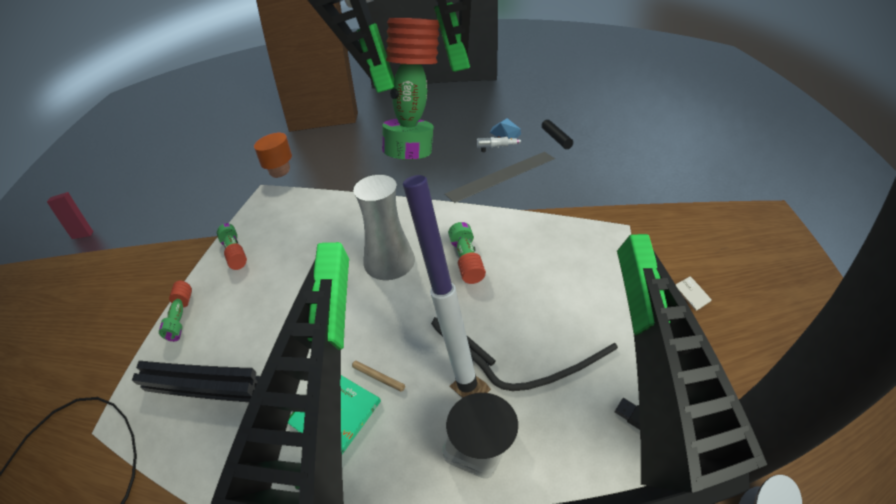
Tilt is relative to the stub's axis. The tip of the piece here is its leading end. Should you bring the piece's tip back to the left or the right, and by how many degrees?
The right, 16°
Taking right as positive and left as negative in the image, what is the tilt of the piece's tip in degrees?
-16°
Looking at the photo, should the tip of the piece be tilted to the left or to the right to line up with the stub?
To the right.
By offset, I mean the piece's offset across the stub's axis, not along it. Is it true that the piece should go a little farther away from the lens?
No
